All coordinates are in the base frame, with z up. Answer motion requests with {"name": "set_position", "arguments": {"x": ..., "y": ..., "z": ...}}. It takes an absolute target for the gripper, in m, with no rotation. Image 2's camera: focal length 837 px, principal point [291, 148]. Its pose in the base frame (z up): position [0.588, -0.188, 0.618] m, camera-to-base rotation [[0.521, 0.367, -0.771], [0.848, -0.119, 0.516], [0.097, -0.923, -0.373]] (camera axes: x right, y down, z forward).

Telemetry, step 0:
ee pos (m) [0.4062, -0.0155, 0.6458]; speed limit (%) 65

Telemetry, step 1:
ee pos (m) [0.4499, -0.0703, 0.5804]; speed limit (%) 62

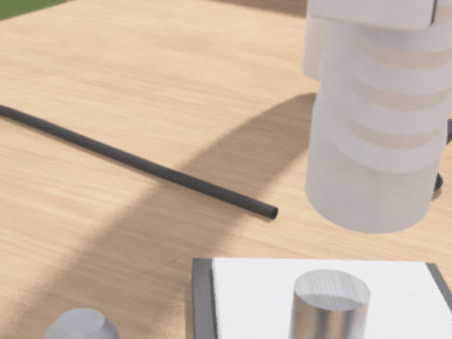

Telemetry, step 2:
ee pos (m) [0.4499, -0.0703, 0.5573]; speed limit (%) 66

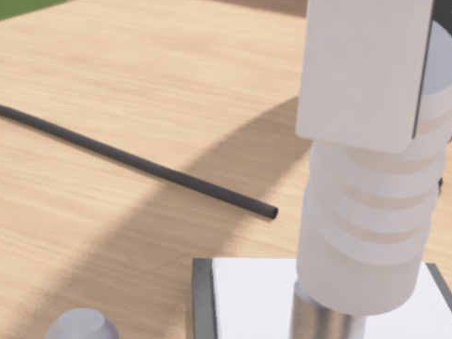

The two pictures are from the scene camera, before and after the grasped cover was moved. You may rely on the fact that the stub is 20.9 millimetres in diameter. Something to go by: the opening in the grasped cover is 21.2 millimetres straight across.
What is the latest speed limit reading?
66%
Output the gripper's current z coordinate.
0.5573
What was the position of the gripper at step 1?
[0.4499, -0.0703, 0.5804]
